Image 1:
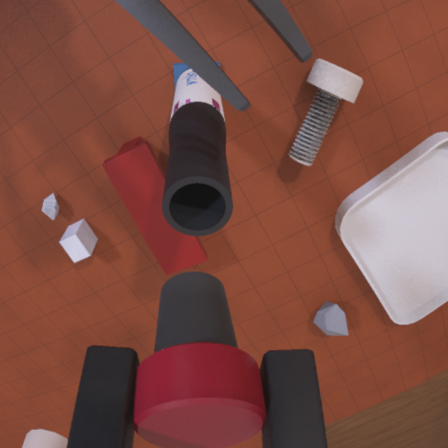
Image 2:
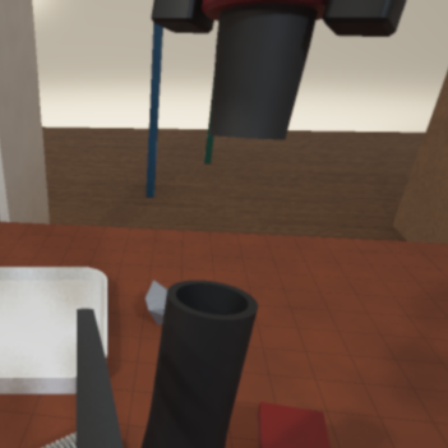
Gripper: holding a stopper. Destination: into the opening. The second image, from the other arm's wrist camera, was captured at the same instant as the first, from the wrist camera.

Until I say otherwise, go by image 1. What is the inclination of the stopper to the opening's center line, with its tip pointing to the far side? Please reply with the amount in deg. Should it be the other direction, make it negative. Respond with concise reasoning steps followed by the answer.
Tip at (192, 294)
30 mm back along its center line: (198, 387)
If it were straight, that would be at (191, 384)
The difference has a component of 3.3 px to the far side
At about 2.2 px/mm, that's 3.3 / 2.2 = 1.5 mm
Its rear end leans asin(1.5 / 30) = 3° that way, so its tip points to the near side
So: -3

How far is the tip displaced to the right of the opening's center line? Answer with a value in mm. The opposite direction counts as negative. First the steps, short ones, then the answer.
Tip at (192, 294), opening at (197, 207)
Gap along the axis ≈ 45.4 mm
Pushed straight in, it lands at (194, 207)
Its miss has a component of 3.2 px left
Scale that way ≈ 2.68 px/mm
Offset = 3.2 / 2.68 = 1.2 mm
So: -1.2

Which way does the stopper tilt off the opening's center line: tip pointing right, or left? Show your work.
Tip at (192, 294)
30 mm back along its center line: (198, 387)
If it were straight, that would be at (191, 384)
The difference has a component of 7.1 px right
At about 4.32 px/mm, that's 7.1 / 4.32 = 1.6 mm
Its rear end leans asin(1.6 / 30) = 3° that way, so its tip points left
So: Left
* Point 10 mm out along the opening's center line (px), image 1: (197, 223)
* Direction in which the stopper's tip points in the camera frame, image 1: [-0.03, -0.57, 0.82]
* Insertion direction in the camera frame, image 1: [0.03, -0.53, 0.85]
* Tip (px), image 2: (246, 137)
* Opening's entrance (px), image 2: (211, 298)
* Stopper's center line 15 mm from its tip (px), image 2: (257, 69)
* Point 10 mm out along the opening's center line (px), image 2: (217, 266)
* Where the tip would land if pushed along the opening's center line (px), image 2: (214, 299)

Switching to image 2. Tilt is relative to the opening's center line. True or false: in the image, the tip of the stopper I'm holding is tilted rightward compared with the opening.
True

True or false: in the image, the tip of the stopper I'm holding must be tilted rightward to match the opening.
False
